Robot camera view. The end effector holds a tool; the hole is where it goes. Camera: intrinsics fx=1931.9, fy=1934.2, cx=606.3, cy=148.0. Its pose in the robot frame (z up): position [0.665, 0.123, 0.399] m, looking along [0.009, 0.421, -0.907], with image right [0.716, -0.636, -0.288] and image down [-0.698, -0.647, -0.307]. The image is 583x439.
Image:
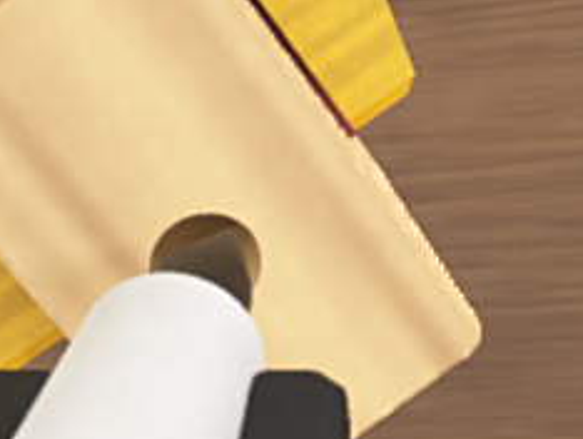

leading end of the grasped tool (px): (230, 234)
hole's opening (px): (206, 265)
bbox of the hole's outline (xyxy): [149, 212, 261, 316]
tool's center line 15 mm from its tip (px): (179, 341)
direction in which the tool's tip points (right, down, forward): [0.00, -0.34, 0.94]
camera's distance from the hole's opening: 13.3 cm
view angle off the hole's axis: 23°
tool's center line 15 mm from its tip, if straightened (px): (268, 331)
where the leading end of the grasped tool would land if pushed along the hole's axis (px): (210, 184)
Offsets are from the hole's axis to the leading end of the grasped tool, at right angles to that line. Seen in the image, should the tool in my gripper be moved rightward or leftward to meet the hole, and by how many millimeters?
Leftward, 2 mm
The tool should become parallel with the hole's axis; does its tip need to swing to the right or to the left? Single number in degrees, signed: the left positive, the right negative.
18
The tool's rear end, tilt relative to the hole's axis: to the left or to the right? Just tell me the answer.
left
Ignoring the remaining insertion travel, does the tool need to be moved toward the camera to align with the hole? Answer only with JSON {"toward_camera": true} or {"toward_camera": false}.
{"toward_camera": false}
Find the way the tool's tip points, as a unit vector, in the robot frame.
[0.25, 0.62, -0.75]
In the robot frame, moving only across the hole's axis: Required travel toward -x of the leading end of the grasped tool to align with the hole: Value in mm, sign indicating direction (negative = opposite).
4
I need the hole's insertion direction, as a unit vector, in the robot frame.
[0.00, 0.78, -0.63]
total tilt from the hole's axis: 18°
